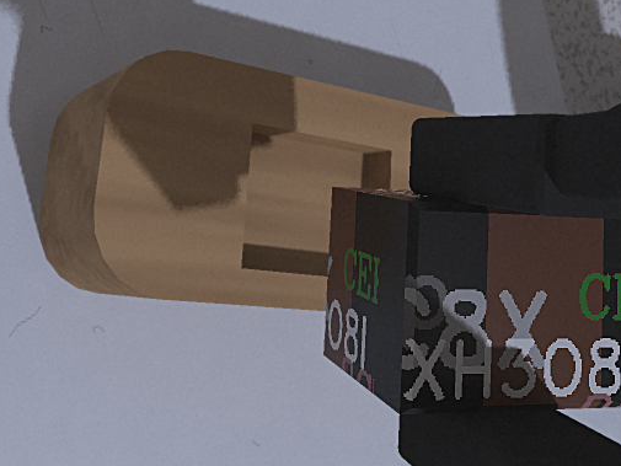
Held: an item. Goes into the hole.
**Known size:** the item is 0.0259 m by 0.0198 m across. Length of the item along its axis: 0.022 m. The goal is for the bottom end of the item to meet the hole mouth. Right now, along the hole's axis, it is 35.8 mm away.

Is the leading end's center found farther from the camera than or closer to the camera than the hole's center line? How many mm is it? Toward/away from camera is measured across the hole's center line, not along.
closer, 10 mm
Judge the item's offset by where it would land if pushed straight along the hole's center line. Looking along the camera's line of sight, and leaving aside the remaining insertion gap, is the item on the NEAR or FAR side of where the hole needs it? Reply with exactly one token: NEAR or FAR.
NEAR
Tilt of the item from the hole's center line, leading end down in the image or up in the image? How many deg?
up, 8°
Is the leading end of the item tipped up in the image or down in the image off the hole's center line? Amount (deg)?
up, 8°
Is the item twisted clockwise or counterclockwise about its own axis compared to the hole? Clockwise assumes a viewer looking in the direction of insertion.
counterclockwise
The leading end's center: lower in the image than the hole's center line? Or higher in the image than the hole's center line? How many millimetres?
lower, 10 mm
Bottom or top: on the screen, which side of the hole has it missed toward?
bottom
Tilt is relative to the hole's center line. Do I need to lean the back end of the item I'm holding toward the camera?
No.
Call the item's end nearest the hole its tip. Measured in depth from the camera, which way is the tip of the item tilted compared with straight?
Away from the camera
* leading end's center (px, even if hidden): (422, 270)
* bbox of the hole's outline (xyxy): [241, 123, 391, 282]
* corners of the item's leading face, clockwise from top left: (335, 193), (510, 201), (505, 344), (327, 346)
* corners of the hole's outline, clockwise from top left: (252, 123), (391, 150), (387, 282), (241, 268)
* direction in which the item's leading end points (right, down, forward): [-0.27, 0.08, 0.96]
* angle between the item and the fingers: 0°
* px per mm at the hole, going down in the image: 5.9
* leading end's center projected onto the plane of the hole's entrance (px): (274, 268)
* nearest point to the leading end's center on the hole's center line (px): (473, 188)
